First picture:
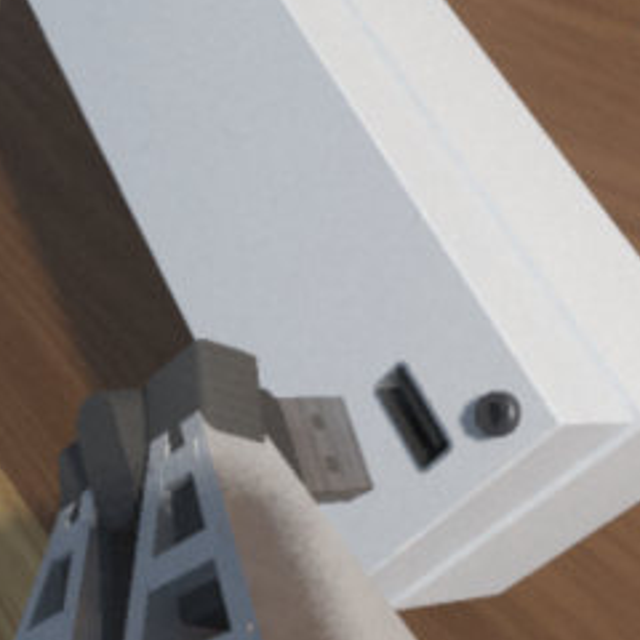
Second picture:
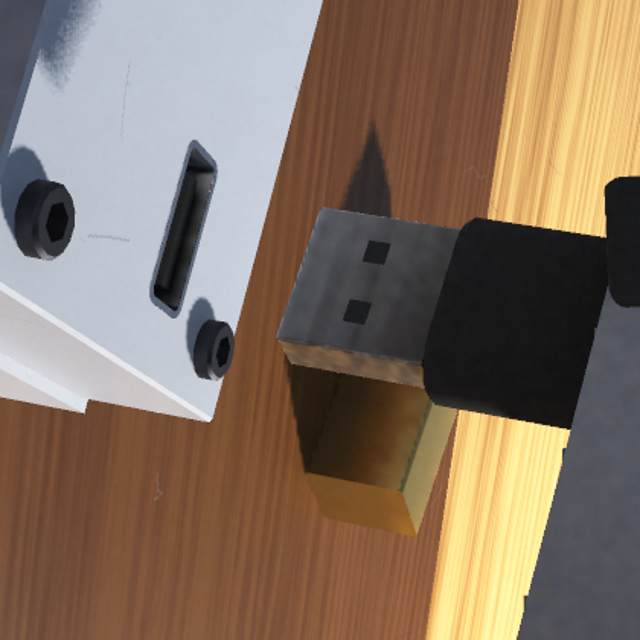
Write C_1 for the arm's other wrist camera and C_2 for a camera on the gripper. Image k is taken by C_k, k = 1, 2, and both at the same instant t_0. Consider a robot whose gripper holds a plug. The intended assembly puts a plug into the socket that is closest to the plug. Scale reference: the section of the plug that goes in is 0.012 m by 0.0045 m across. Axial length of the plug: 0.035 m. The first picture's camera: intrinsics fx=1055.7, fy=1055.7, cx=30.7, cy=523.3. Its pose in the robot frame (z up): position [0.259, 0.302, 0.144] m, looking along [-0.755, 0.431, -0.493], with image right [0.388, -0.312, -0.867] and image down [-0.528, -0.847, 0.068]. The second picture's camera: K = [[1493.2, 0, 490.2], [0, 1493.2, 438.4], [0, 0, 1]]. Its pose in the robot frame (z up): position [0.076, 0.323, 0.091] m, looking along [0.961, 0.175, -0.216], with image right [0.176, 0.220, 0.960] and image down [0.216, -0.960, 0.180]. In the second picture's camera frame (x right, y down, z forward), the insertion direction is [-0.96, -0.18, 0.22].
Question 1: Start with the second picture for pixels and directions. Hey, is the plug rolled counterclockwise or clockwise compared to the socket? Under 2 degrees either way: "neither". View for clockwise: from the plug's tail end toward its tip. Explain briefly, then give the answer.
Across its tip, its midline runs from [281, 351] to [326, 220]
Matched to the socket, that would run from [285, 357] to [322, 213]
So it's rolled about 11° clockwise
Answer: Clockwise

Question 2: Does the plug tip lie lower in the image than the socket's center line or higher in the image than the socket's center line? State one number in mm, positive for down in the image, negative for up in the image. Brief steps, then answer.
Tip at [304, 284], socket at [184, 230]
Gap along the axis ≈ 11.9 mm
Pushed straight in, it lands at [166, 261]
Its miss has a component of 33.8 px down in the image
Scale that way ≈ 12.38 px/mm
Offset = 33.8 / 12.38 = 2.7 mm
Answer: +2.7

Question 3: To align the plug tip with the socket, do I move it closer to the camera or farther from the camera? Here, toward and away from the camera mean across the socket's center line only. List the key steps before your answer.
The second picture: tip at [304, 284], socket at [184, 230]
The first picture: tip at [347, 449], socket at [412, 416]
Let g be the gap along the axis, d the offset away from the second picture's camera, and s the offset downward in the second picture
s ≈ 2.7 mm
In the second picture it looks 9.7 mm out along the axis: 0.9 g + 0.43 d - 0.01 s = 9.7
In the first picture it looks 3.6 mm across the axis (down is positive): -0.78 d + 0.62 s = 3.6
Solving: g = 12.0 mm, d = -2.5 mm
Answer: Farther
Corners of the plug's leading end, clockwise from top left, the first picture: [319, 411], [344, 395], [376, 488], [349, 502]
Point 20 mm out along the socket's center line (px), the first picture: [292, 420]
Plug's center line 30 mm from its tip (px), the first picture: [141, 458]
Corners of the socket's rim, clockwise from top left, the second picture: [192, 144], [215, 170], [176, 313], [151, 293]
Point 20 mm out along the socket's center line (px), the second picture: [416, 268]
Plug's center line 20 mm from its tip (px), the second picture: [550, 326]
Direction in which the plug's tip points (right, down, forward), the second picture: [-0.96, -0.18, 0.22]
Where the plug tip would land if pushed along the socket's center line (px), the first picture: [415, 445]
